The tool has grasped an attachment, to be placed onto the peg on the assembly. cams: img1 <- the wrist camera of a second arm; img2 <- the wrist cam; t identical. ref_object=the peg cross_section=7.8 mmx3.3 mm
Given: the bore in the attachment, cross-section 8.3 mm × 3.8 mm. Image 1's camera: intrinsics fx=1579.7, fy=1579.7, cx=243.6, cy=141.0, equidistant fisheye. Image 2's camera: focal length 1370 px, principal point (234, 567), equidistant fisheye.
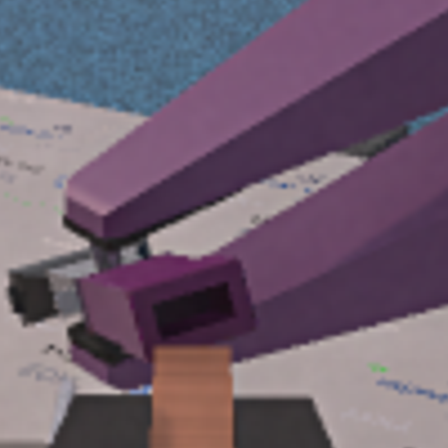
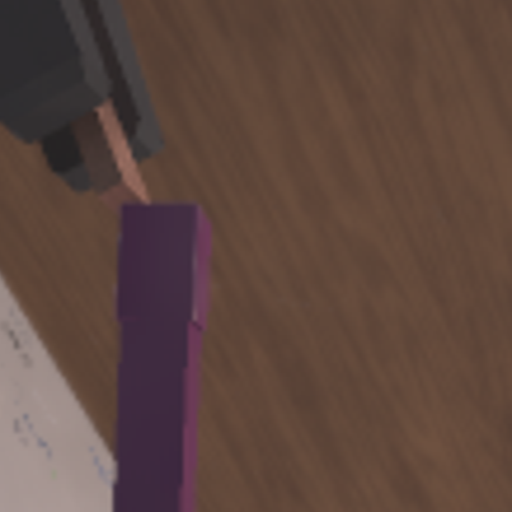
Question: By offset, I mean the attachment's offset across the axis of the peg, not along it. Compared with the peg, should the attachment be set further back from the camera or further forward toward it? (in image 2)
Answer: Further back

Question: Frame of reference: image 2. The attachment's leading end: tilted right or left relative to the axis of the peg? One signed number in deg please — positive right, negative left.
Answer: 23.2

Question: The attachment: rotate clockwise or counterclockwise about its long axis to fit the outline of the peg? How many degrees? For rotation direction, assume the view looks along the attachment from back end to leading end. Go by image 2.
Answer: 12.8° counterclockwise

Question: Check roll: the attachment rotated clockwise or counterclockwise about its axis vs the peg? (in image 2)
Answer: clockwise

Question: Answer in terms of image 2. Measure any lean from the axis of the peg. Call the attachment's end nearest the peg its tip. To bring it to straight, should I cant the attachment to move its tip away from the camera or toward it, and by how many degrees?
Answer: Tip away from the camera, 21.1°

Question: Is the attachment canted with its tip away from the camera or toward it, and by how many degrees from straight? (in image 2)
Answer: Tip toward the camera, 21.1°

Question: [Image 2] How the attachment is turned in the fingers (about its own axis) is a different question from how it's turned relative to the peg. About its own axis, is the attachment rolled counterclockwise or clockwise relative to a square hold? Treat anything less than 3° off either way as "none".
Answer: clockwise

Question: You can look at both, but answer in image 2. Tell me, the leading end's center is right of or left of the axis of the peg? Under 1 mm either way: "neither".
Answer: right

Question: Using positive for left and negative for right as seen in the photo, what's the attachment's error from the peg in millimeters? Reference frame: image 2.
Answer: -3.7 mm

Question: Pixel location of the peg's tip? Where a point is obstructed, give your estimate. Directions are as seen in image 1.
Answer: (192, 360)

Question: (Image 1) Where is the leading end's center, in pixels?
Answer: (194, 310)

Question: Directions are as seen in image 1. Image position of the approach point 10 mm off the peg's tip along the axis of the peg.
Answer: (193, 309)

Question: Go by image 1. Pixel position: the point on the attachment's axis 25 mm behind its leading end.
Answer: (144, 296)

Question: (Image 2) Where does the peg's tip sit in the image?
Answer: (126, 203)

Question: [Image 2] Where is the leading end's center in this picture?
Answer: (167, 212)

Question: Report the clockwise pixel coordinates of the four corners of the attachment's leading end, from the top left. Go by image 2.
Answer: (119, 200), (199, 201), (212, 223), (138, 222)

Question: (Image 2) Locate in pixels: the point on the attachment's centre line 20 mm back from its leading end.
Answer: (159, 402)

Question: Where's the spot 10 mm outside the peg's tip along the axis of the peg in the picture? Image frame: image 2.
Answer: (154, 279)

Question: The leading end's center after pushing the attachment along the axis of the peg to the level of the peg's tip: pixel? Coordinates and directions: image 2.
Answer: (157, 186)

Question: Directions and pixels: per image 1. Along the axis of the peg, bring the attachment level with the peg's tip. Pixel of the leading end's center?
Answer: (194, 329)

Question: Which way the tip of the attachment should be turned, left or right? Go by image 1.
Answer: It should be turned to the left.

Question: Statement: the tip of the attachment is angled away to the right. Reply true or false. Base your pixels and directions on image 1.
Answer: true
